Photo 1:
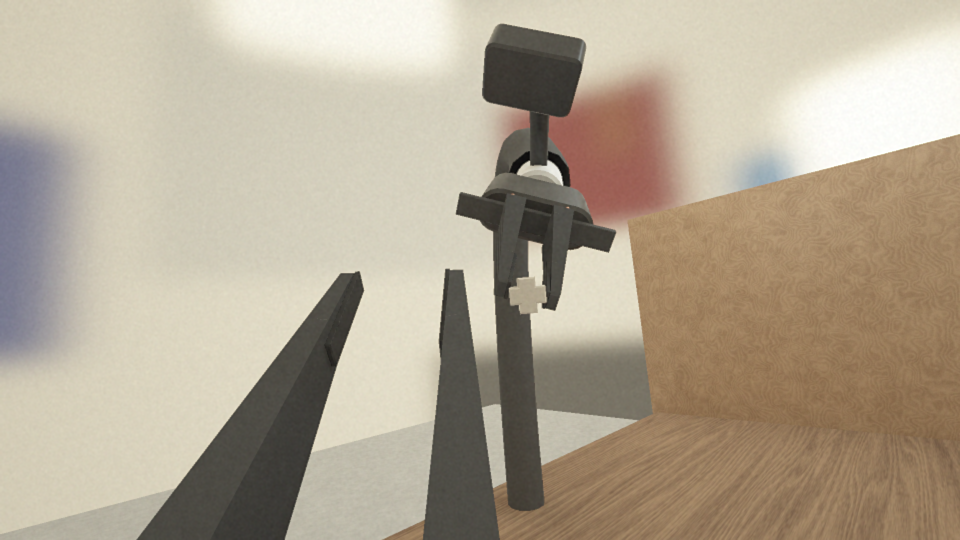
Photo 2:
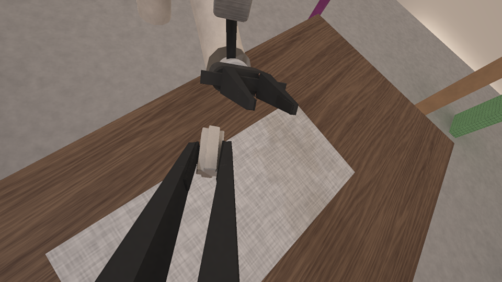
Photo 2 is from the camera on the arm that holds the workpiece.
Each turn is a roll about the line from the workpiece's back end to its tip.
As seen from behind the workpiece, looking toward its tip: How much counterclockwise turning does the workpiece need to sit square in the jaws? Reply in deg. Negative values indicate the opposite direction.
19
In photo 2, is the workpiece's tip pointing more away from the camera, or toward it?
Away
